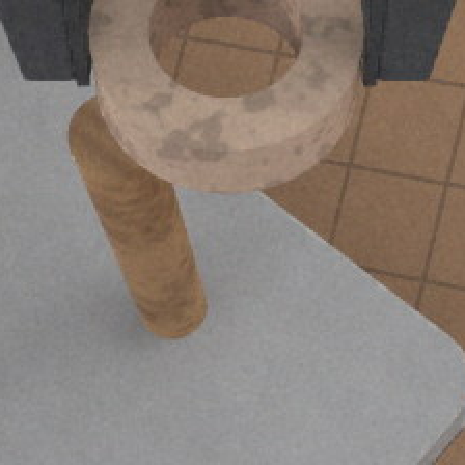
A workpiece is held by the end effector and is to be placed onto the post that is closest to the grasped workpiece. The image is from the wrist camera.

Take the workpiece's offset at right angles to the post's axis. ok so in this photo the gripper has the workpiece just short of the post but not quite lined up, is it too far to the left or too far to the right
too far to the right

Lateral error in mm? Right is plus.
11.3 mm

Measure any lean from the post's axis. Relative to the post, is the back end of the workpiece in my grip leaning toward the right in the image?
Yes

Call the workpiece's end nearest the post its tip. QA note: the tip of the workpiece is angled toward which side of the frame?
Left

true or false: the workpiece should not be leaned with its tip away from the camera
false

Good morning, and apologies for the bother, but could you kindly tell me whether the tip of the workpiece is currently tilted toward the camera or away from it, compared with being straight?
Toward
